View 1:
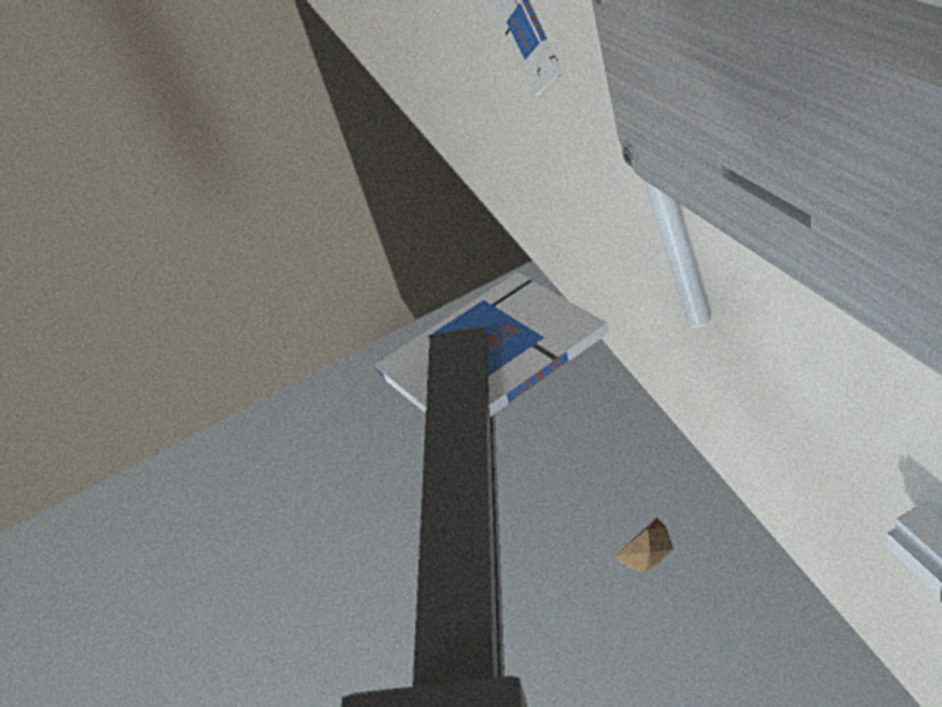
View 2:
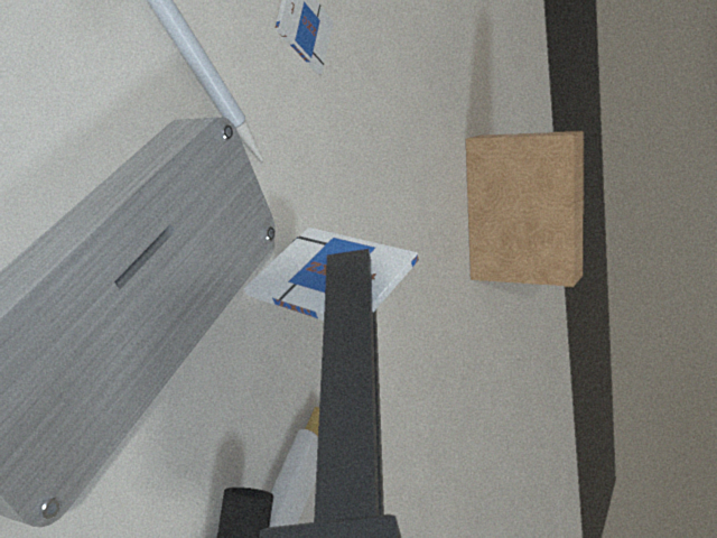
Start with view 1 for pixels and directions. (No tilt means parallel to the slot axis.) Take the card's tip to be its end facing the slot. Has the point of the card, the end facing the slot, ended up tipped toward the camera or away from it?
Away from it
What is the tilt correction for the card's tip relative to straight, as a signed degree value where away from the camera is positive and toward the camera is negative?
-10.3°
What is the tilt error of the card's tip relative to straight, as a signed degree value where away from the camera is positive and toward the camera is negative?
+10.3°
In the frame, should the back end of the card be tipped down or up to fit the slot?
up
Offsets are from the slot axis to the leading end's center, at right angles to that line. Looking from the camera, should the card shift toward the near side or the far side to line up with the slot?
Near side
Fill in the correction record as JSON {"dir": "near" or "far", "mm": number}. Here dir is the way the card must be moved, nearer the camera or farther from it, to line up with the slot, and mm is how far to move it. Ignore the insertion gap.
{"dir": "near", "mm": 0.9}
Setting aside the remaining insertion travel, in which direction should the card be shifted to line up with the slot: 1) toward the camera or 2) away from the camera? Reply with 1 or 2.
1
